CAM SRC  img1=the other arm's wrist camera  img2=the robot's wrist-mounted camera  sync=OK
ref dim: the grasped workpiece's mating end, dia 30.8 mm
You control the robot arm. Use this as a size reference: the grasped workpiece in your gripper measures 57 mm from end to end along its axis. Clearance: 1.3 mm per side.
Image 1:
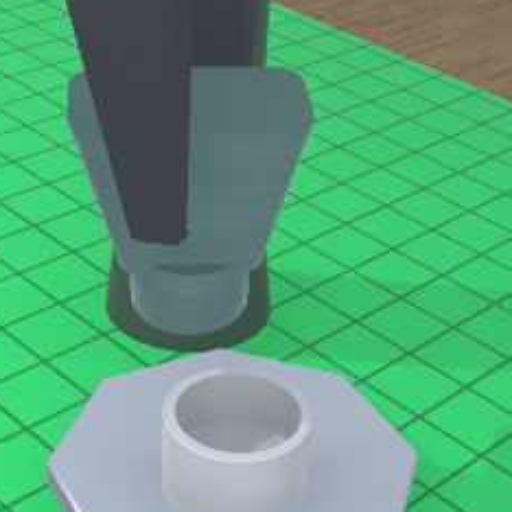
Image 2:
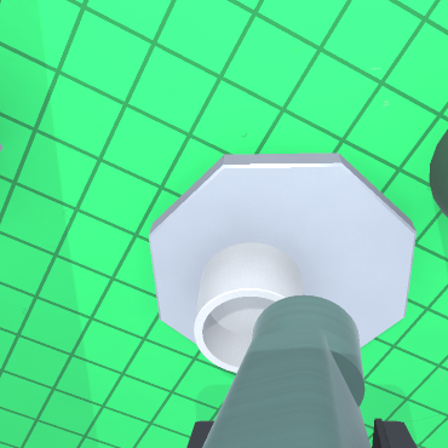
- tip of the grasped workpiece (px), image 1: (189, 299)
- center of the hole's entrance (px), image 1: (238, 411)
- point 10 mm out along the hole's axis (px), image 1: (240, 381)
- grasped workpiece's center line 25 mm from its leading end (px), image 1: (189, 219)
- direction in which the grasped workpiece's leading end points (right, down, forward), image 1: [-0.04, 0.70, 0.71]
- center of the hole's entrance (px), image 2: (250, 334)
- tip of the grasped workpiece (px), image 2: (305, 333)
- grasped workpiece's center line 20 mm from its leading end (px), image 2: (305, 391)
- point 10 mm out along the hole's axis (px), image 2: (250, 357)
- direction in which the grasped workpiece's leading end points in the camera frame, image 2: [0.09, -0.43, 0.90]
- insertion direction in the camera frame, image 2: [0.01, -0.43, 0.90]
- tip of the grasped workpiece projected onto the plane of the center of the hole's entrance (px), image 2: (300, 288)
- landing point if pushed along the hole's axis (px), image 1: (187, 360)

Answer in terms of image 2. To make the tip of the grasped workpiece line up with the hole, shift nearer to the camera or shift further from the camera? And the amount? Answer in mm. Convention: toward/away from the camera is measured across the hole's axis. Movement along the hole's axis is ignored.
19 mm further

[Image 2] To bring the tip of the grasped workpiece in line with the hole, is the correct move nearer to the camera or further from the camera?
further

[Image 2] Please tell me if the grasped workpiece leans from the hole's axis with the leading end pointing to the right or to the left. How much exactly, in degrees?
5° right
